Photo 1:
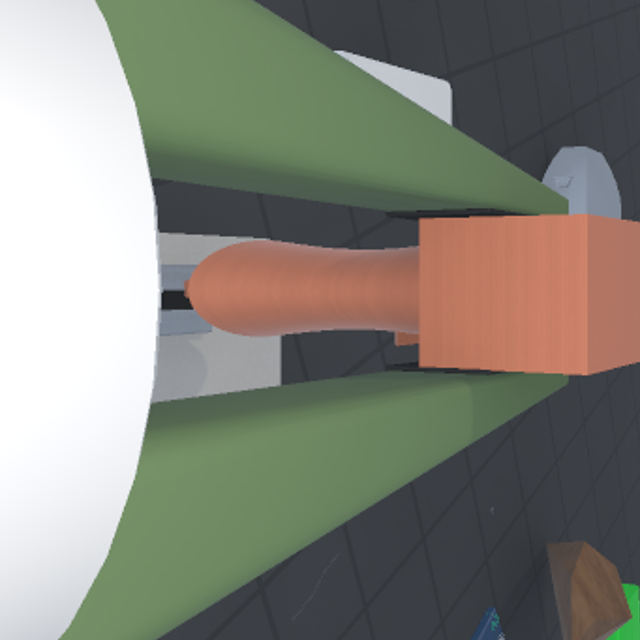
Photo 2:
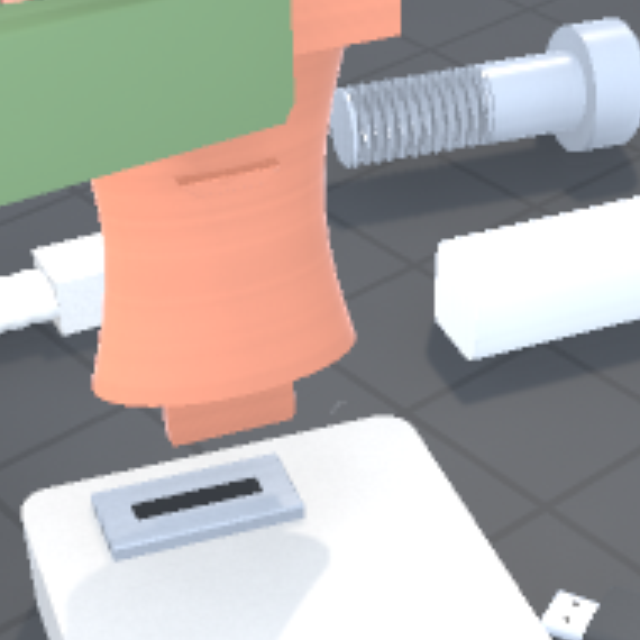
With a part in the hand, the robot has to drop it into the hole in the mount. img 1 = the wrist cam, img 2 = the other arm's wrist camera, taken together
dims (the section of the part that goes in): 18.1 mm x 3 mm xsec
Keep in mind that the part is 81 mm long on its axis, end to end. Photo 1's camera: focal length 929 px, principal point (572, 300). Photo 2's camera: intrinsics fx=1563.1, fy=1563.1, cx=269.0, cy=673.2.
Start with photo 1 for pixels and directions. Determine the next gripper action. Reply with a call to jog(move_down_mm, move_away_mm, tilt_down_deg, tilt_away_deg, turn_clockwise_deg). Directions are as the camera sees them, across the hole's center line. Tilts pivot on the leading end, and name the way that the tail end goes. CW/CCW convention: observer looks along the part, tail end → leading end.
jog(2.6, -6.0, 0, 1, 0)
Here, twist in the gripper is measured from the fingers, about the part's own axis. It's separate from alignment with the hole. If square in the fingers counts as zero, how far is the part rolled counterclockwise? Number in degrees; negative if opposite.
1.0
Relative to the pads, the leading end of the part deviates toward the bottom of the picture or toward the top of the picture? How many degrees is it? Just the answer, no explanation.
0.3 degrees up
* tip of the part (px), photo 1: (221, 288)
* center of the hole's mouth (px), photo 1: (155, 300)
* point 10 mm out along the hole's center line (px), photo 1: (198, 301)
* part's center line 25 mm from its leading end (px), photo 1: (332, 289)
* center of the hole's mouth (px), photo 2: (197, 498)
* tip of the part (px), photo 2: (230, 426)
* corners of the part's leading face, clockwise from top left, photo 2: (168, 434), (285, 407), (292, 418), (174, 446)
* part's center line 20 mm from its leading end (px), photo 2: (221, 302)
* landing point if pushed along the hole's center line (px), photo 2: (233, 479)
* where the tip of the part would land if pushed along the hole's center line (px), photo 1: (182, 287)
